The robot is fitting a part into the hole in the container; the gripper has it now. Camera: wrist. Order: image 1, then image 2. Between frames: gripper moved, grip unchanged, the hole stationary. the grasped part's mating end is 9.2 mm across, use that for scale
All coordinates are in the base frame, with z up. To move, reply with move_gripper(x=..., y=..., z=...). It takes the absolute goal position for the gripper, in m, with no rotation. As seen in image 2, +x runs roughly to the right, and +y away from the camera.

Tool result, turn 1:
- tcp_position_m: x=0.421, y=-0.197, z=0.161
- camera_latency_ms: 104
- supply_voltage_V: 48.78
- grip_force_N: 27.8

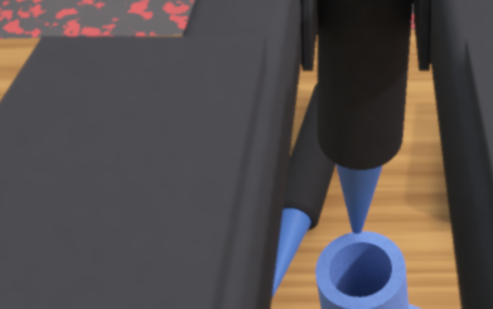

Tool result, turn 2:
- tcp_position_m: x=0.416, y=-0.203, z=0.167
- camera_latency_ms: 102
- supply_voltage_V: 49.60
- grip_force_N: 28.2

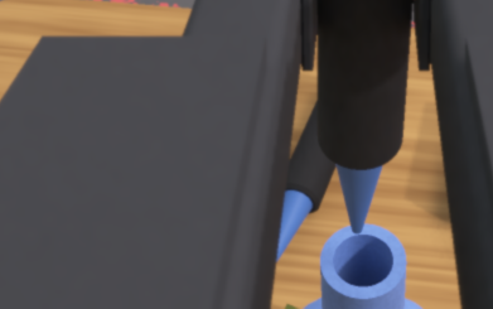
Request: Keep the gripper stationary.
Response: move_gripper(x=0.416, y=-0.203, z=0.167)
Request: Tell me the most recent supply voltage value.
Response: 49.60 V
